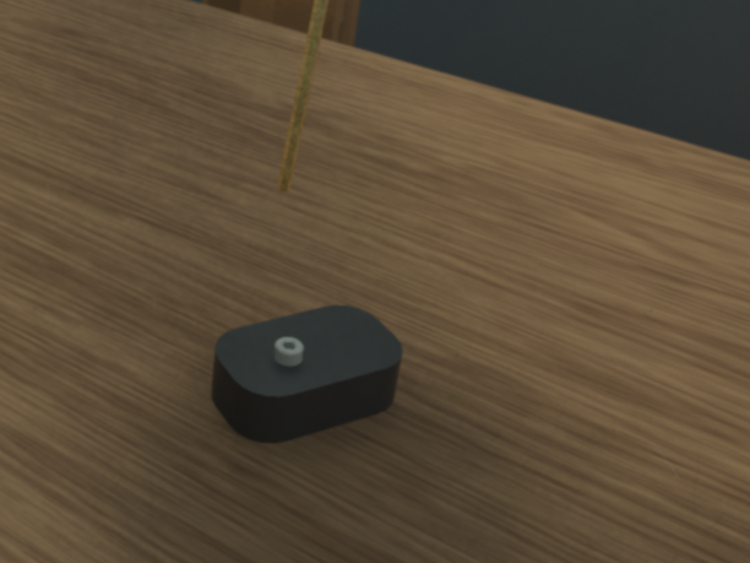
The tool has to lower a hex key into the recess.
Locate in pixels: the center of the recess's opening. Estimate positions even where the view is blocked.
[289, 344]
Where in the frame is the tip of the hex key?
[283, 189]
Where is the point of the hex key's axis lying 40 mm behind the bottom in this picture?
[316, 24]
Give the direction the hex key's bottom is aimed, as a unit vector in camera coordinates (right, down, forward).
[-0.18, 0.96, 0.20]
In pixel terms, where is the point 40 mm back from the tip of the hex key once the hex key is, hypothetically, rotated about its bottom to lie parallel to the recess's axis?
[300, 31]
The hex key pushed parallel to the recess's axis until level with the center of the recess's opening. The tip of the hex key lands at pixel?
[268, 323]
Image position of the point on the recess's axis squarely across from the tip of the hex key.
[305, 208]
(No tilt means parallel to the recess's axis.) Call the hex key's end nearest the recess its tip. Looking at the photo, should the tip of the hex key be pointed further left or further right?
It should be pointed further right.
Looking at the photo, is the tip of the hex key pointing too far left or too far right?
It's pointing too far left.
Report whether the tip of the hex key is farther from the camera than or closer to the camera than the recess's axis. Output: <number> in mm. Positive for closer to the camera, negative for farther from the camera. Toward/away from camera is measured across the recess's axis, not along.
-8
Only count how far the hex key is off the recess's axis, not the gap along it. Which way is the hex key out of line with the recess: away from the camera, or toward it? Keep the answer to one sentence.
It is out of line away from the camera.
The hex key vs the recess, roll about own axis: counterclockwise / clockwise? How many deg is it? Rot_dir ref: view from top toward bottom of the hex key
Hard to tell from this view: somewhere between 7 deg clockwise and 31 deg counterclockwise. A closer look or another angle would help.
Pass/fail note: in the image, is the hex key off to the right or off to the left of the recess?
Off to the left
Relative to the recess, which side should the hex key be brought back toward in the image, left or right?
Right
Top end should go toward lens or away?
toward
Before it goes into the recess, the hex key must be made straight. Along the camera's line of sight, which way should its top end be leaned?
Toward the camera
